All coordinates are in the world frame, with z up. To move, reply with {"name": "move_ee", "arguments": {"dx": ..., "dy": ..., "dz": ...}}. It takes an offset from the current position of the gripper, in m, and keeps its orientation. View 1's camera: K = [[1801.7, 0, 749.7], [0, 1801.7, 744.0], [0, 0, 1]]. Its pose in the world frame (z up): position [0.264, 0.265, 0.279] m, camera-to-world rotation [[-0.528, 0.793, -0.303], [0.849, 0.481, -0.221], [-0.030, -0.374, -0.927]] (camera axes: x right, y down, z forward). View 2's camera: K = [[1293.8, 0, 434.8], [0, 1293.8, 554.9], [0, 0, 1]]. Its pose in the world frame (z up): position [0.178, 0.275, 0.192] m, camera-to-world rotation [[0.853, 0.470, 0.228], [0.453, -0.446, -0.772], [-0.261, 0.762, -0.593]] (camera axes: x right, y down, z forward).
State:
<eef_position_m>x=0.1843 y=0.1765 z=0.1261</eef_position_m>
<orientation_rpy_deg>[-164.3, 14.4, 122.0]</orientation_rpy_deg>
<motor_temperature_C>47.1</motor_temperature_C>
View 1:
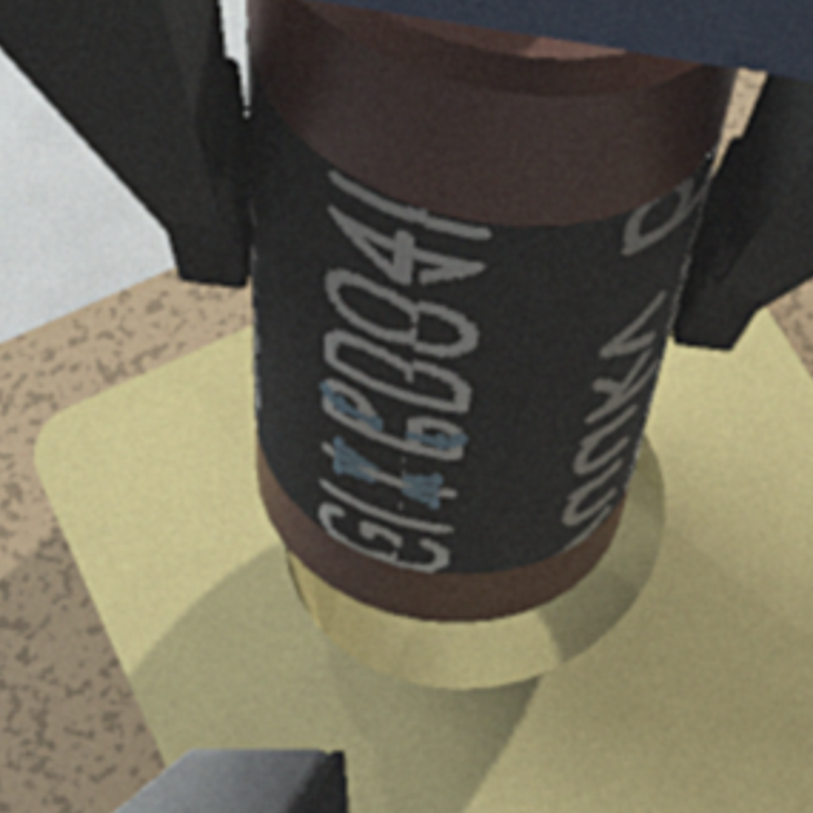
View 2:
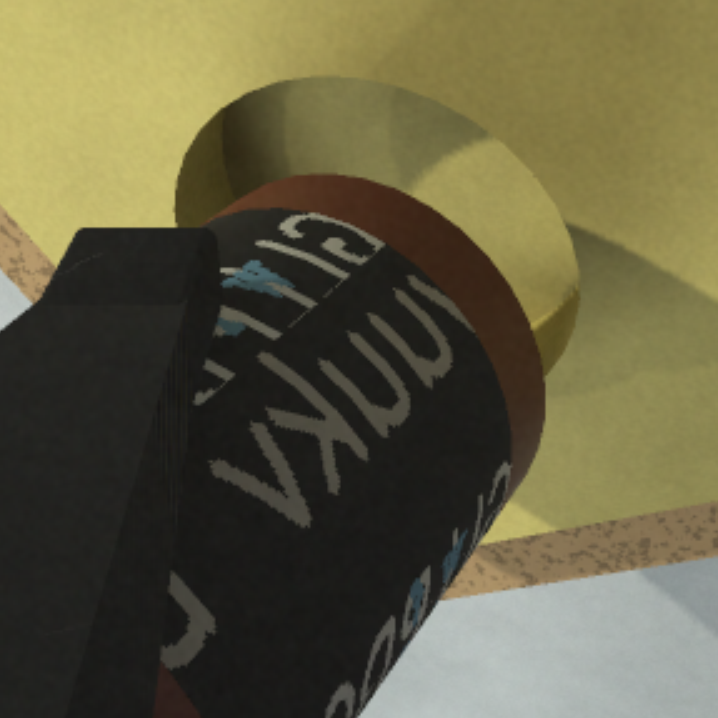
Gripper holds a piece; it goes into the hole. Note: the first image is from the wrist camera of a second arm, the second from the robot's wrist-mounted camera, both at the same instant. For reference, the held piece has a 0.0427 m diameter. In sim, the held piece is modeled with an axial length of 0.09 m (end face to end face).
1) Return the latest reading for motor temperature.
47.1 C
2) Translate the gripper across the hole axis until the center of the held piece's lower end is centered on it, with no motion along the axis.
{"name": "move_ee", "arguments": {"dx": -0.0035, "dy": -0.0008, "dz": 0.0000}}
